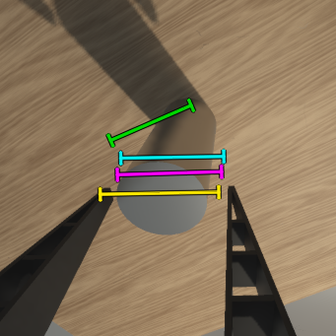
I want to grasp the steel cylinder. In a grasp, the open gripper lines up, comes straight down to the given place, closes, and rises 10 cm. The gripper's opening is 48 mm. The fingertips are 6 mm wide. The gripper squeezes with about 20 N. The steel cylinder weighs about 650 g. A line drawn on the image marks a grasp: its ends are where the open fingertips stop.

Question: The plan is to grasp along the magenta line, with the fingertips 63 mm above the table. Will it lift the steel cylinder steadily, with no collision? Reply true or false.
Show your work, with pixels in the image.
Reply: Open fingertips: (117, 174) and (221, 171)
Way in: clear.
The fingers overlap it by 21 mm from their tips.
Width at the pads: 35 mm
Once gripped, the pads press on it head-on.
Weight: about 650 g
Center of mass: (179, 153), 1 mm horizontally from the middle of where it's gripped
The pads can hold that.
Answer: true
